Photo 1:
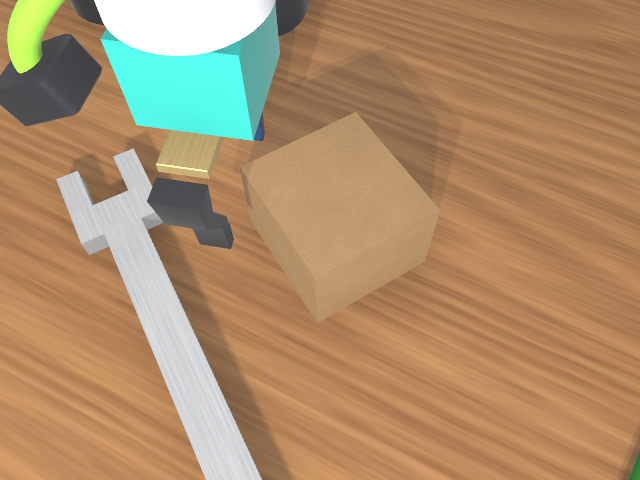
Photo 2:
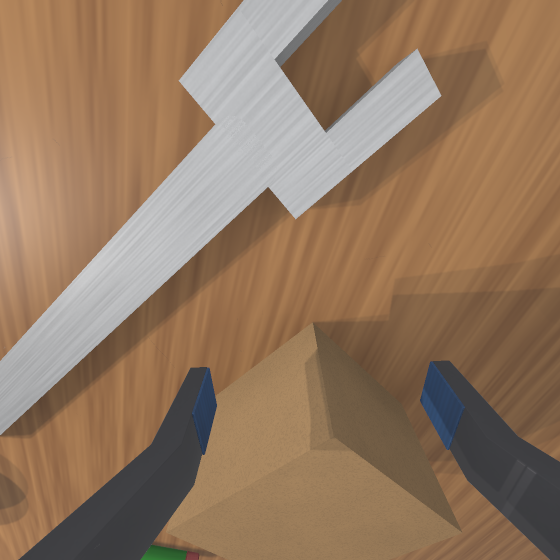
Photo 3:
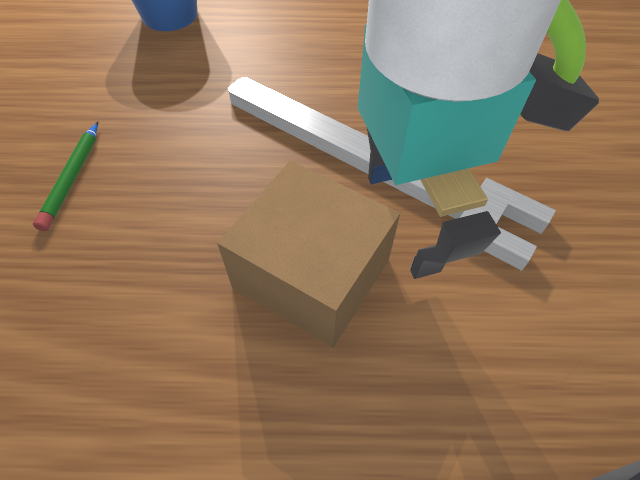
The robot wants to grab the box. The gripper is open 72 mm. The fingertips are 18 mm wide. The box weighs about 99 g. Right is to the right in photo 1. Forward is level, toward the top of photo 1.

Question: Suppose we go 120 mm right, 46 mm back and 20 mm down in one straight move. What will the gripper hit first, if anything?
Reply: The box
